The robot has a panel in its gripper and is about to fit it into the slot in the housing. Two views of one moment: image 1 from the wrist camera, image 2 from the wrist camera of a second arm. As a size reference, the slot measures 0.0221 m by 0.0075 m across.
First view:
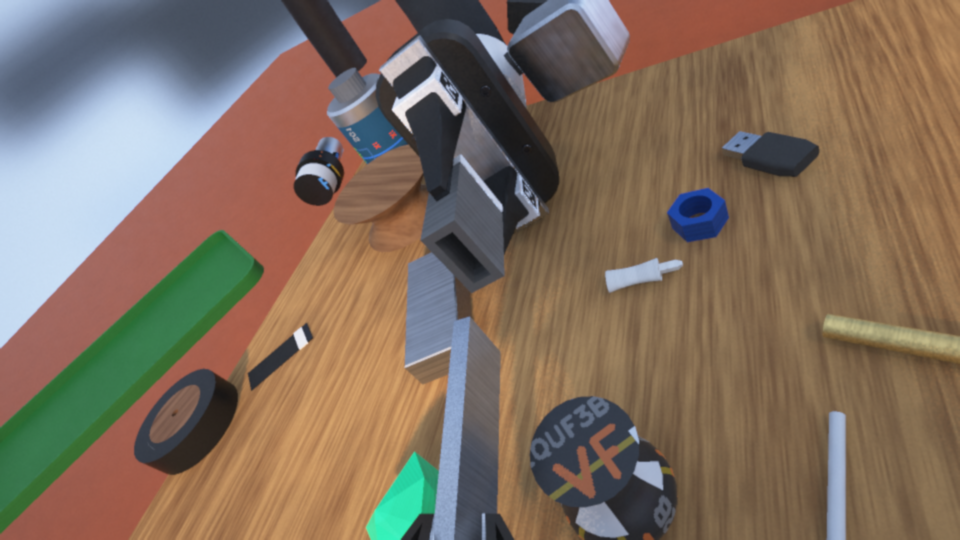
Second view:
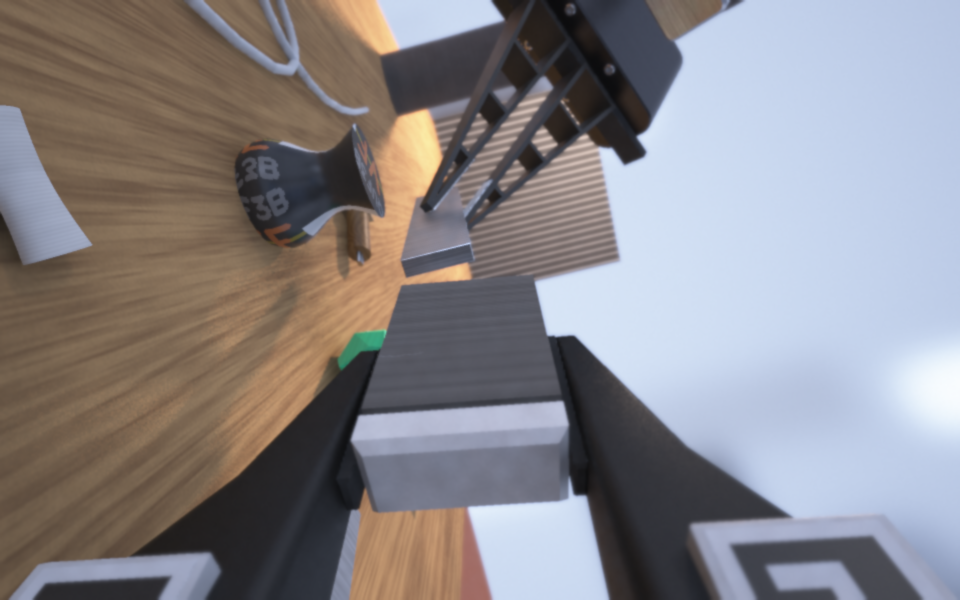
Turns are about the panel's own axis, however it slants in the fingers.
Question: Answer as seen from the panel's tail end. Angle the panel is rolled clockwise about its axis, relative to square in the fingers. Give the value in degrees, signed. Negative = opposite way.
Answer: -28

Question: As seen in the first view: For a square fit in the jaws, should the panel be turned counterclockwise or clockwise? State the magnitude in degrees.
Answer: clockwise, 28 degrees
